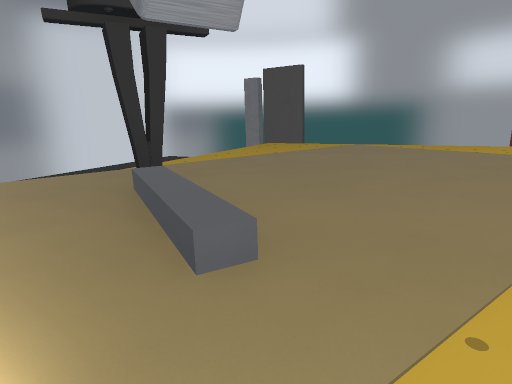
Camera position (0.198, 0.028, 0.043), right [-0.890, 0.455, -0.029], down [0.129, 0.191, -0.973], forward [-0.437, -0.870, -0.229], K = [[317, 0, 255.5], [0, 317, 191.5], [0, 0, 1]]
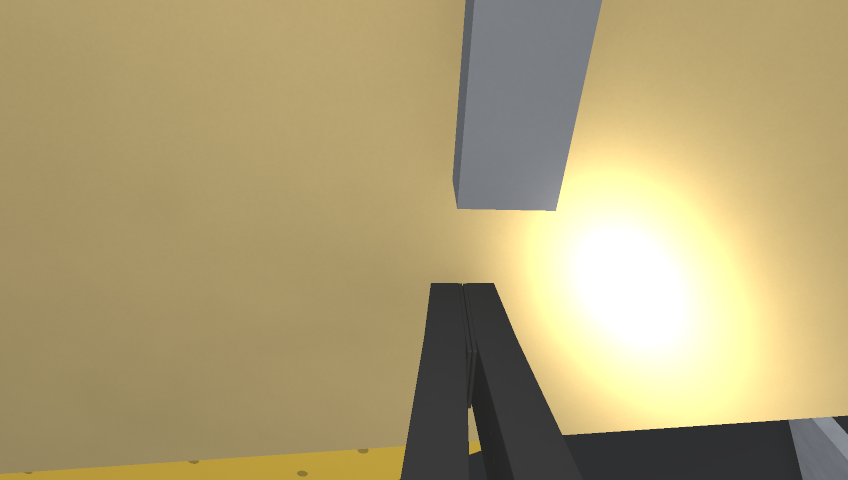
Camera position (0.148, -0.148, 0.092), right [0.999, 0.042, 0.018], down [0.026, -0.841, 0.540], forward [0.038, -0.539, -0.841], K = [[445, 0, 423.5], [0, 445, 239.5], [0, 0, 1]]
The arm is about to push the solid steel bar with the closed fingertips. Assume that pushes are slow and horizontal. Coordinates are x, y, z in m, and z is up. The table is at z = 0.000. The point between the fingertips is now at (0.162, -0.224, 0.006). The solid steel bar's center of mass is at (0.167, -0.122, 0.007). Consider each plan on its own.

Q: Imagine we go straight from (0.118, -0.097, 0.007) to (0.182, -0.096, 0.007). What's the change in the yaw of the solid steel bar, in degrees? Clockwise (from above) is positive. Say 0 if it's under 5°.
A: 27

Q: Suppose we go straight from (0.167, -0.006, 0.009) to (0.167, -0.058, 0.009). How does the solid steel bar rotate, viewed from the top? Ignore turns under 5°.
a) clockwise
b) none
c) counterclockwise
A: b

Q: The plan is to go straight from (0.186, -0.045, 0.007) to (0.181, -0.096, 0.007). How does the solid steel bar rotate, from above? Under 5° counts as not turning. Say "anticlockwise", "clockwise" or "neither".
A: neither
